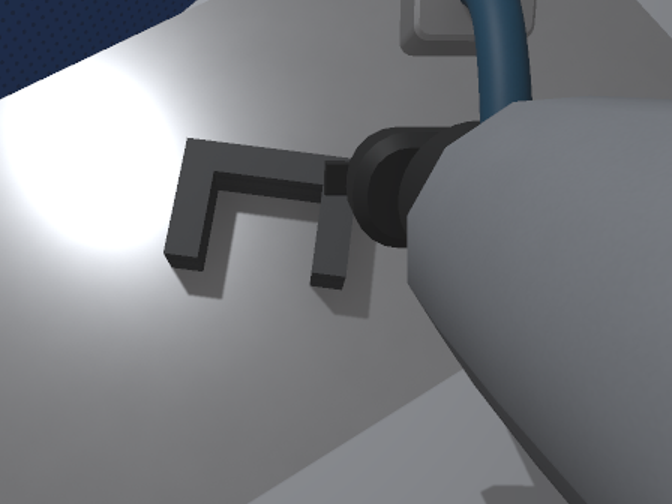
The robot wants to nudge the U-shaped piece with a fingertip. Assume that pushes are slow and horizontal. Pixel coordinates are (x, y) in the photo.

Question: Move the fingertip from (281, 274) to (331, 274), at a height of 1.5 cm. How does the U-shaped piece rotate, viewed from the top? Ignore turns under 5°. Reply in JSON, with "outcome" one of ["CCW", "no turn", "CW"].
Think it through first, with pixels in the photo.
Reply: In the photo, it goes mostly right.
The center of mass is at (266, 201).
The push's line passes below the center of mass.
Pushing right, below the center of mass, turns it counterclockwise.
Answer: {"outcome": "CCW"}
